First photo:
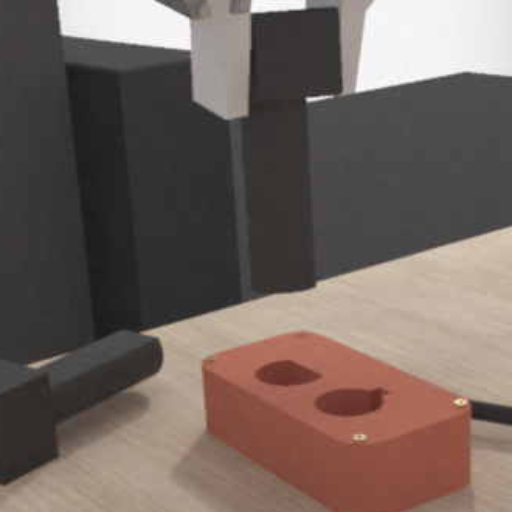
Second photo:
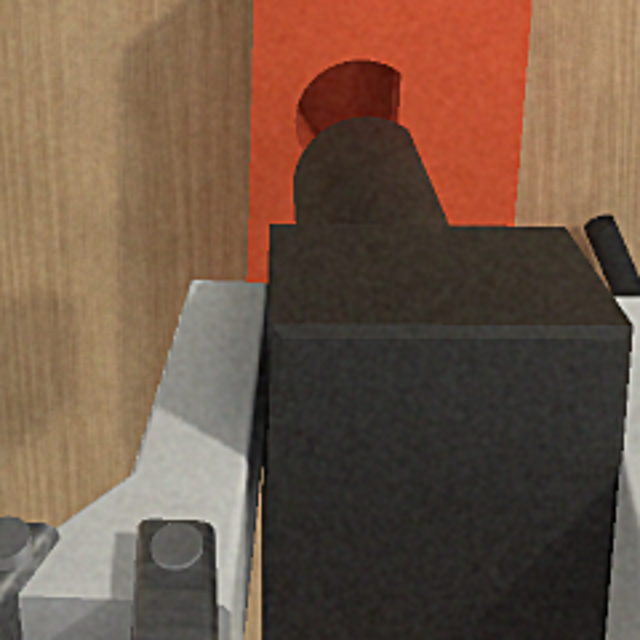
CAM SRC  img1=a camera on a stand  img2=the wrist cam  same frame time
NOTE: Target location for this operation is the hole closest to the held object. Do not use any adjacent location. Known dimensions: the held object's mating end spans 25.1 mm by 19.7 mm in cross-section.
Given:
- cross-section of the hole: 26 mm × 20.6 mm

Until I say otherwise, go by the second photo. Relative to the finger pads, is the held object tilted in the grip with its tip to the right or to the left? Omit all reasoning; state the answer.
Left
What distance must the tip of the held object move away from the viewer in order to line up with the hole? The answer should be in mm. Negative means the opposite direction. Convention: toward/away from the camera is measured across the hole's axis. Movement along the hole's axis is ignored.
0.3
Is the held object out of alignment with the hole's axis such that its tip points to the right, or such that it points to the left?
Left
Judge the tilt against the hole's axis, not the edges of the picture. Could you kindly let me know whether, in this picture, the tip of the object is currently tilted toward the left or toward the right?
The tip is tilted toward the left.
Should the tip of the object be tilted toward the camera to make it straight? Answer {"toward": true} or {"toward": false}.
{"toward": true}
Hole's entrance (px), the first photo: (289, 372)
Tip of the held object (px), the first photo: (284, 285)
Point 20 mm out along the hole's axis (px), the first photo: (286, 322)
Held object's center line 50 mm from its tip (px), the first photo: (276, 149)
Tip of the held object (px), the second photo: (365, 186)
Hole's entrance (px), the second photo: (360, 122)
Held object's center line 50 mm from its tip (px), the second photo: (395, 301)
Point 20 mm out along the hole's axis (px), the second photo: (362, 158)
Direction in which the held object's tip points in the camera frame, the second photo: [-0.08, -0.17, 0.98]
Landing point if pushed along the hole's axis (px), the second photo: (360, 120)
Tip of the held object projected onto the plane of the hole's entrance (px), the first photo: (289, 372)
